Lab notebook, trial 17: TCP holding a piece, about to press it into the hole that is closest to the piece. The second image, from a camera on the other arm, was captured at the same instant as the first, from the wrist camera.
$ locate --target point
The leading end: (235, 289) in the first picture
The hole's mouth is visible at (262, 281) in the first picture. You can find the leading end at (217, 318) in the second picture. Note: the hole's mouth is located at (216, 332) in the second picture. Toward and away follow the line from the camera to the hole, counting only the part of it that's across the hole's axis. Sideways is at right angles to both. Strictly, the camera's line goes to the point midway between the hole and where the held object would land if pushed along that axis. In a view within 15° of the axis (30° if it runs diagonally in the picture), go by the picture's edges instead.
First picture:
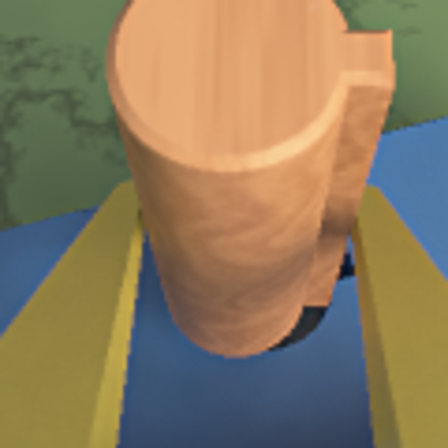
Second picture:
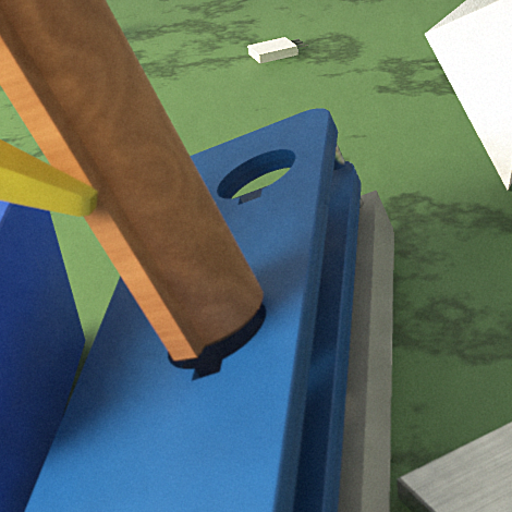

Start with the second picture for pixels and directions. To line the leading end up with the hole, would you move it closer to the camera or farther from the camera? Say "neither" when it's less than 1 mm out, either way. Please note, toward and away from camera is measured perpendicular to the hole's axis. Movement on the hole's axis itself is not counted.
closer
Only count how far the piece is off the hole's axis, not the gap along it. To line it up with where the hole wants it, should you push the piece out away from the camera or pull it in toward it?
Pull in
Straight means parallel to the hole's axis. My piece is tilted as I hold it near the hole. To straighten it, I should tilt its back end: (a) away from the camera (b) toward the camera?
b
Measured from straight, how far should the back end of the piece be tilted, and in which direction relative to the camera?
2°, toward the camera
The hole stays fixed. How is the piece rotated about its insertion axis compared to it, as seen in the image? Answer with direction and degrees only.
clockwise 17 degrees
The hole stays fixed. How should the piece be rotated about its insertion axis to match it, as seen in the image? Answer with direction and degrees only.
counterclockwise 17 degrees
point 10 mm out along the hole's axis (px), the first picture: (265, 265)
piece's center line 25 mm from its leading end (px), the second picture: (166, 231)
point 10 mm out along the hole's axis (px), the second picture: (196, 299)
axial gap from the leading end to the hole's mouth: 0.5 mm
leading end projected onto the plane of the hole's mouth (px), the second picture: (218, 320)
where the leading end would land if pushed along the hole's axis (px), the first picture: (235, 290)
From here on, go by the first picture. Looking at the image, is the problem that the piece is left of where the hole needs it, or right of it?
It's left of it.
